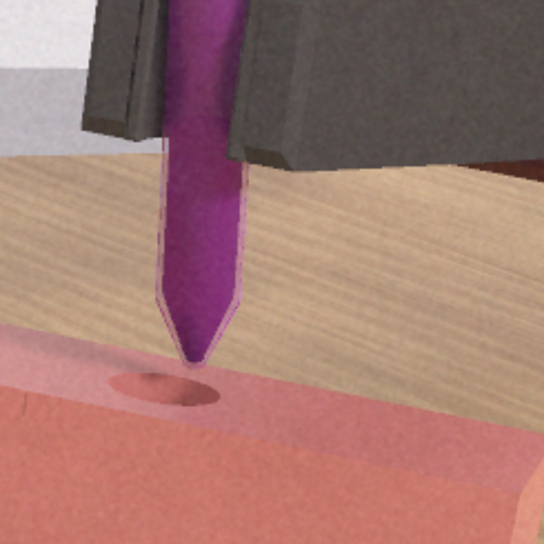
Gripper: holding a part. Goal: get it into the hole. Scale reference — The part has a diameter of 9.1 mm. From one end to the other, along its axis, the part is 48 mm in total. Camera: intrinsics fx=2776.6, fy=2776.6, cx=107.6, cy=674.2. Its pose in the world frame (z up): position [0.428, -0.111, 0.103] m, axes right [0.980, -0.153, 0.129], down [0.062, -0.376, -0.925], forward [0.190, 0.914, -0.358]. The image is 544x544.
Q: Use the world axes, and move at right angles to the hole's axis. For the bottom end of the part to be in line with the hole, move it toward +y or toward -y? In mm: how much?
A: -y, 2.8 mm

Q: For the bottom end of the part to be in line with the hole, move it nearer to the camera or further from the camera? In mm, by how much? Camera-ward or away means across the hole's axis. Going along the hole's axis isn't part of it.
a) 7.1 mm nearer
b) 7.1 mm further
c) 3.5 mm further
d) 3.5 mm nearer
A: d

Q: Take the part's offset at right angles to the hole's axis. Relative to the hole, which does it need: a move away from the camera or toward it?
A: toward

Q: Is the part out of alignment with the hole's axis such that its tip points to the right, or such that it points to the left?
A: Right

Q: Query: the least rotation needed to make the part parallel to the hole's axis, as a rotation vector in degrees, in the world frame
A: [-15, 8, 0]

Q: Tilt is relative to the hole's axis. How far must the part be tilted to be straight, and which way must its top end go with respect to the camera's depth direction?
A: 16.6 degrees, top end away from the camera

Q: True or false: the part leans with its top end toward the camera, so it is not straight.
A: True

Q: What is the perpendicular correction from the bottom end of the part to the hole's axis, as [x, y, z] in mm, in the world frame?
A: [-3.5, -2.8, 0.0]

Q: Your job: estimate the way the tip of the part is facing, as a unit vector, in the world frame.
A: [0.14, 0.26, -0.96]
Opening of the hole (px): [164, 388]
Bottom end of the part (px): [193, 364]
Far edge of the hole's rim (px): [166, 374]
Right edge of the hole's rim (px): [220, 396]
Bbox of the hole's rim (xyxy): [108, 372, 220, 405]
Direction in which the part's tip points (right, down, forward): [-0.03, 0.79, 0.61]
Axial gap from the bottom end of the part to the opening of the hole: 2.2 mm
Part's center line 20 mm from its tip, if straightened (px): [220, 181]
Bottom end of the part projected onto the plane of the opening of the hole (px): [191, 384]
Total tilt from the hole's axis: 17.2°
